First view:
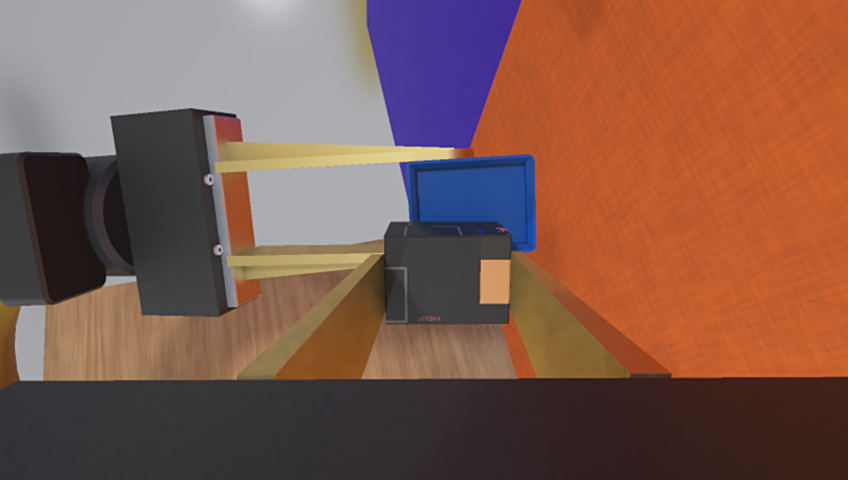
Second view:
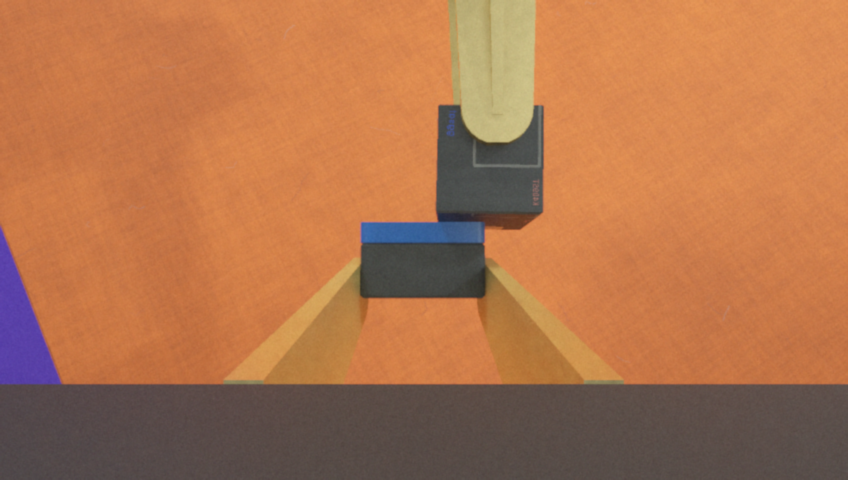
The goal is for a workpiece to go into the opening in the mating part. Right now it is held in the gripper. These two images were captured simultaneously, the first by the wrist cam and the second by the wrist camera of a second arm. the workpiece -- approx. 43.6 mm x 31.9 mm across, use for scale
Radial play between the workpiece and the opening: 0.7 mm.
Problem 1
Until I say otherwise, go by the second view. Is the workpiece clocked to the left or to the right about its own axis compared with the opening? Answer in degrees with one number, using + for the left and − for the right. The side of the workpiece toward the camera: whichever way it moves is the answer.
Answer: 3.1

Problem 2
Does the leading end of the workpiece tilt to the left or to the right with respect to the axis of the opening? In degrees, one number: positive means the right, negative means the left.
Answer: -1.4

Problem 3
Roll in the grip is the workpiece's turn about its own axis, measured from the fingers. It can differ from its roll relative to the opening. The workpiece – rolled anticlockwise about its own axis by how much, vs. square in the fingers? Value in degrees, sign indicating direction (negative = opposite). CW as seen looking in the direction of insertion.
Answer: -1.2

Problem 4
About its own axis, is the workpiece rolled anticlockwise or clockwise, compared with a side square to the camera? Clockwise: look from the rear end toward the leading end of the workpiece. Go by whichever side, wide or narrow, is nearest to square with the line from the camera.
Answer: Anticlockwise

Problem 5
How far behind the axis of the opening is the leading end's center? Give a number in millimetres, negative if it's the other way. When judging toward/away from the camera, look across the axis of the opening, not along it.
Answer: -11.1

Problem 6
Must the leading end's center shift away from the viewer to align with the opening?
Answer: Yes

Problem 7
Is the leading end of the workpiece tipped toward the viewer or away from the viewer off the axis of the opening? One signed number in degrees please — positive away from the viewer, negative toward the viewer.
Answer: -1.5

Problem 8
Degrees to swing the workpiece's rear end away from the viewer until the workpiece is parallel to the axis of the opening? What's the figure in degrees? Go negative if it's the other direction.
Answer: -1.5

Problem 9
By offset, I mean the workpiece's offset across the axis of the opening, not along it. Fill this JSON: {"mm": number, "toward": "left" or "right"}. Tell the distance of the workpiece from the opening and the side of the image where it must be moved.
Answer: {"mm": 21.6, "toward": "left"}

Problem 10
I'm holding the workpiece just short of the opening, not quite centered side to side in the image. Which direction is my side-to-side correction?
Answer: Leftward.
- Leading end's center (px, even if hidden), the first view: (444, 259)
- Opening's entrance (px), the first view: (471, 207)
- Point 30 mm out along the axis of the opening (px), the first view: (477, 215)
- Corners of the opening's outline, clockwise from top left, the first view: (414, 169), (526, 162), (528, 244), (419, 250)
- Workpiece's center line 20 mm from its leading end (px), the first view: (446, 271)
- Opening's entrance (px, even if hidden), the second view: (422, 228)
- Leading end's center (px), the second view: (483, 222)
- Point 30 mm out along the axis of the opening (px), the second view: (422, 148)
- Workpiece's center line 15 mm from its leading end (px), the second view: (484, 179)
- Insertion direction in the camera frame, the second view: [0.00, 1.00, -0.05]
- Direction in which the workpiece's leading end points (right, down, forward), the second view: [-0.03, 1.00, -0.08]
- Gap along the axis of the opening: 1.1 mm
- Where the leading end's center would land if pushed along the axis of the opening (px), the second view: (483, 225)
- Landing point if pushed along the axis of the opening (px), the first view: (444, 259)

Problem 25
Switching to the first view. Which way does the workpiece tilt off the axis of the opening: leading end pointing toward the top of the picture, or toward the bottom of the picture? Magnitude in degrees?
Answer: Up, 1.4°
